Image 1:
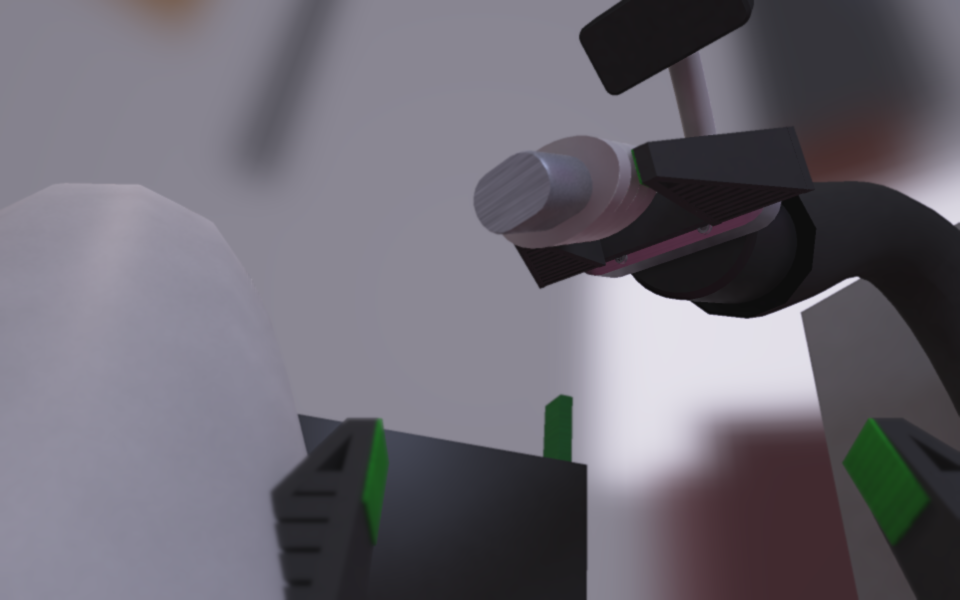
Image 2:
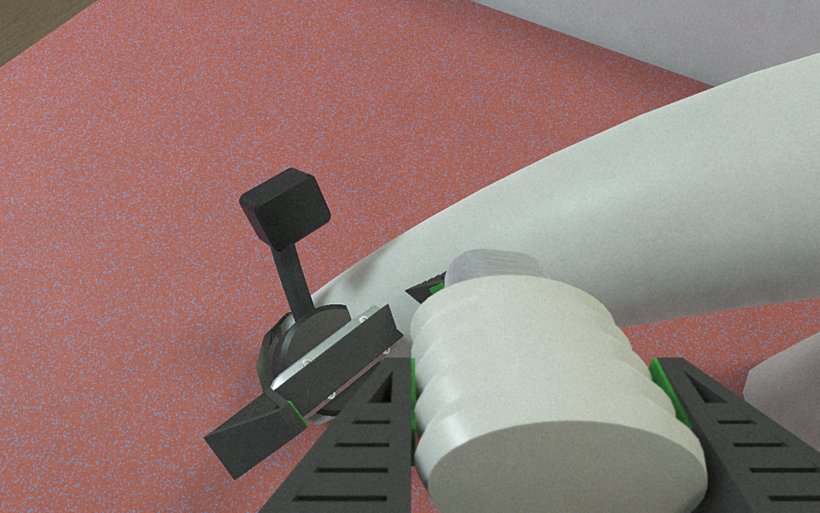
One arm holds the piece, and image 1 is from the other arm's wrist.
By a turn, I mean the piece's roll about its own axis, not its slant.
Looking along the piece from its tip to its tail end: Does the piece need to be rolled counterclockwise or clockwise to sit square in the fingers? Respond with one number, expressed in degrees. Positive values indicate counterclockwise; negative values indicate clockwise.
-6.8
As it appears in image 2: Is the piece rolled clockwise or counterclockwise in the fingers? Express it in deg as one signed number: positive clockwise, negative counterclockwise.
6.8
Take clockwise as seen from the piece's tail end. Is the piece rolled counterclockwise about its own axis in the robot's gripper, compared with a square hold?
No
